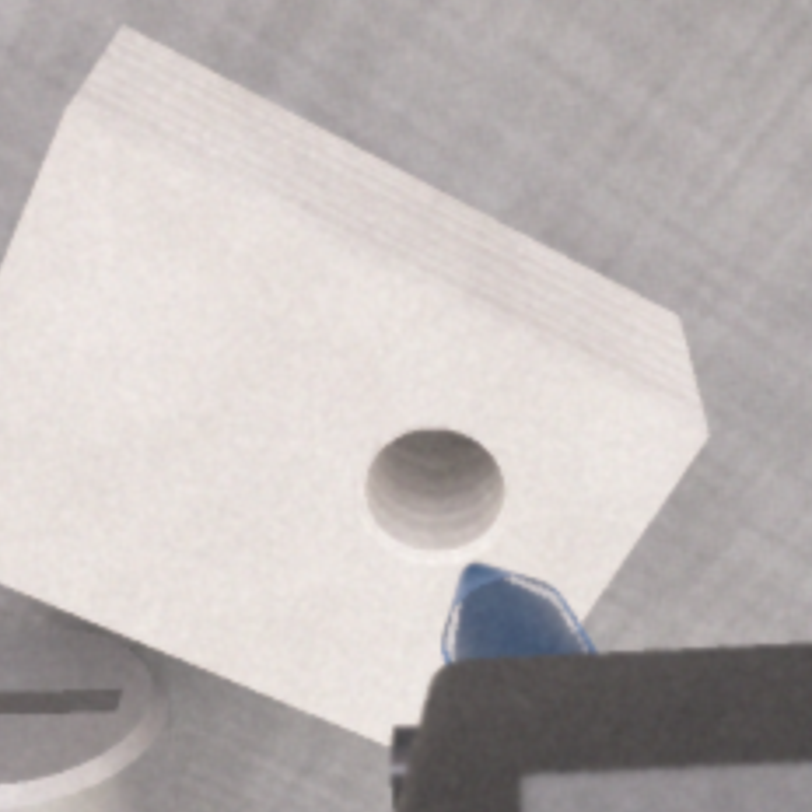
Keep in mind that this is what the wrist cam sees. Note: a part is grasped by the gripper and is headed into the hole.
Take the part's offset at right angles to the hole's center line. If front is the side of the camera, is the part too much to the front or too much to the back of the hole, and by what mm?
Too much to the back, 1 mm.
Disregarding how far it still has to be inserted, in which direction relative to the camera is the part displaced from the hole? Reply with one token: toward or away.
away
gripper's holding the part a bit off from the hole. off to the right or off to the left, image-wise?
to the right
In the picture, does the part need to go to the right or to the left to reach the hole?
It needs to go to the left.
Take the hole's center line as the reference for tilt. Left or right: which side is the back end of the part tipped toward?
Right
